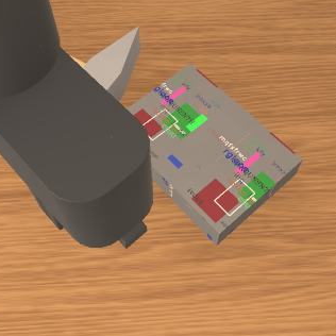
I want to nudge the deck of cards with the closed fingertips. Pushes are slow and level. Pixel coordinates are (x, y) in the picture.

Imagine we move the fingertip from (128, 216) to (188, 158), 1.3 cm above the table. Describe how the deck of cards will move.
It slides along with almost no turn.
